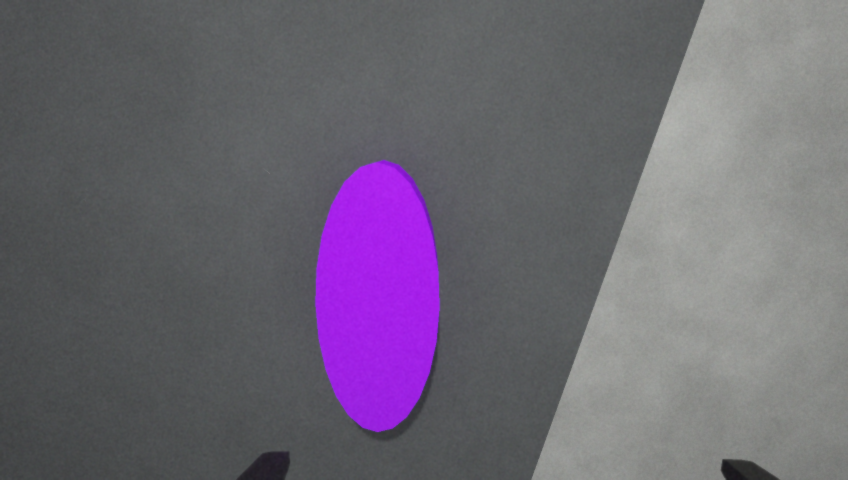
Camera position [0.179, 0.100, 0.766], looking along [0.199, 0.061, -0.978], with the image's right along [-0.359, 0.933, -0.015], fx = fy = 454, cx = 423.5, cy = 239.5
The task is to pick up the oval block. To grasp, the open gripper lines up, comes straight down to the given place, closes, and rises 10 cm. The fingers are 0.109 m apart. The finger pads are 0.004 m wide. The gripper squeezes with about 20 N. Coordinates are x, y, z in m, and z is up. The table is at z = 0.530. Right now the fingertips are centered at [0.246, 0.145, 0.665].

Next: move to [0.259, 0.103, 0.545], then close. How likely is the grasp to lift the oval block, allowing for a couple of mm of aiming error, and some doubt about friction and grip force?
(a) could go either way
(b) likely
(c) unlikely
b

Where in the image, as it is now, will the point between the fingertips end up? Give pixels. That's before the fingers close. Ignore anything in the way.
[380, 294]

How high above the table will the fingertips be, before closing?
0.015 m

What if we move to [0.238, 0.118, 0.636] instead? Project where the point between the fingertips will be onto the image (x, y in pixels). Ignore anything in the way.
[417, 345]

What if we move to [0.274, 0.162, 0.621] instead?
[496, 455]

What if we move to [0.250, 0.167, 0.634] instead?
[546, 428]

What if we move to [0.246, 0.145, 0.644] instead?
[493, 412]
